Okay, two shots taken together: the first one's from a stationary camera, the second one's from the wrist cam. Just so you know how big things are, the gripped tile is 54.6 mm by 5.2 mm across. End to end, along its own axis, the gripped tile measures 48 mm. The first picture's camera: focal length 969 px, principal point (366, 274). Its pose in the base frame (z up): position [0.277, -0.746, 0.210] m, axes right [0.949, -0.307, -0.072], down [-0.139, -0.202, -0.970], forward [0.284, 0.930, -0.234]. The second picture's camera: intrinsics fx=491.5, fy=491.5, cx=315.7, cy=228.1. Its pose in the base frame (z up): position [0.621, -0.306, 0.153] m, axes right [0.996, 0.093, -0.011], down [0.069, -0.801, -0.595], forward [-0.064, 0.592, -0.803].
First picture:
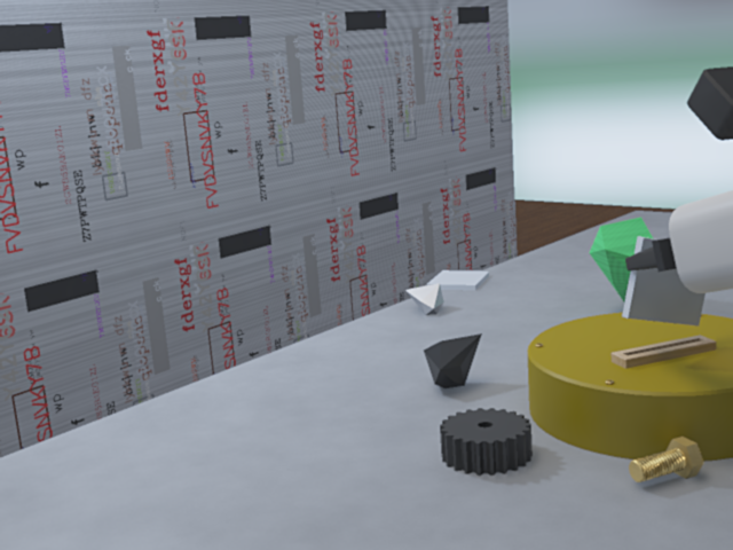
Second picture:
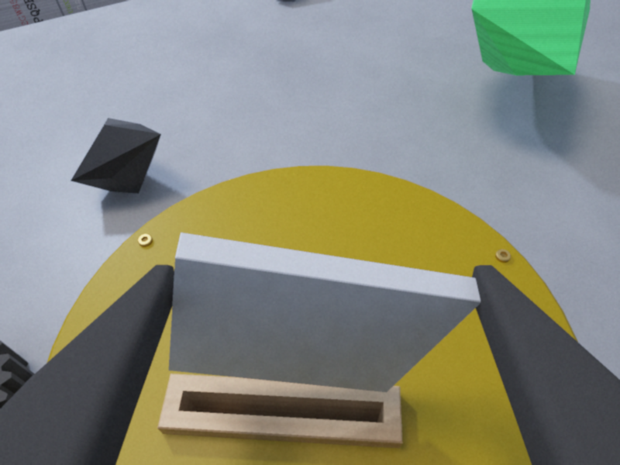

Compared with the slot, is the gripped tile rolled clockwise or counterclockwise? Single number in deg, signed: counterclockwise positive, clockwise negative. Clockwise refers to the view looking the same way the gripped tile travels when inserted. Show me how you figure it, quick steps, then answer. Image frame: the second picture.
Across its leading end, its midline runs from (170, 360) to (385, 382)
Matched to the slot, that would run from (171, 354) to (385, 388)
So it's rolled about 3° counterclockwise
So: 3

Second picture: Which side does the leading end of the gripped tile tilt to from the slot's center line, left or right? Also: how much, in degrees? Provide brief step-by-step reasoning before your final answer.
Leading end at (282, 372)
30 mm back along its center line: (312, 316)
If it were straight, that would be at (272, 318)
The difference has a component of 38.8 px right
At about 4.96 px/mm, that's 38.8 / 4.96 = 7.8 mm
Its back end leans asin(7.8 / 30) = 15° that way, so its leading end points left
So: Left, 15°

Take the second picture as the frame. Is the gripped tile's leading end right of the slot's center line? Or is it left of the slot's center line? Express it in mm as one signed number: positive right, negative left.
2.1

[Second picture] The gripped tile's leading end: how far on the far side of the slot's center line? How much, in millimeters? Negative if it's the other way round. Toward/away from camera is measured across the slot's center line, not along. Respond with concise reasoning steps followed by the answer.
The second picture: leading end at (282, 372), slot at (281, 406)
The first picture: leading end at (661, 321), slot at (664, 346)
Let g be the gap along the axis, d the offset away from the second picture's camera, and s the offset to the right in the second picture
s ≈ 2.1 mm
In the second picture it looks 7.8 mm out along the axis: 0.3 g + 0.95 d - 0.02 s = 7.8
In the first picture it looks 15.1 mm out along the axis: 0.95 g + 0.19 d + 0.25 s = 15.1
Solving: g = 14.6 mm, d = 3.6 mm
So: 3.6
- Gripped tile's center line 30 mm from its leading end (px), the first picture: (670, 272)
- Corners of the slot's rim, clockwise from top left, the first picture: (622, 353), (698, 338), (704, 340), (627, 355)
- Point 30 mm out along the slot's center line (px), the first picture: (664, 298)
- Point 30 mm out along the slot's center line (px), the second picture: (272, 364)
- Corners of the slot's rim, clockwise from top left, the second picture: (182, 390), (383, 401), (384, 423), (178, 411)
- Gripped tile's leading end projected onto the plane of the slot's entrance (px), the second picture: (286, 391)
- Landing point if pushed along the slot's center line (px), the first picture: (661, 344)

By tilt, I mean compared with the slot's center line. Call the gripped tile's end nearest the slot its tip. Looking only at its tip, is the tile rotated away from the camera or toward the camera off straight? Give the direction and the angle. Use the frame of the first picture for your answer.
Toward the camera, 11°

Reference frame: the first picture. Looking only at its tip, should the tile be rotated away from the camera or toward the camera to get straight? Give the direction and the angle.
Away from the camera, 11°
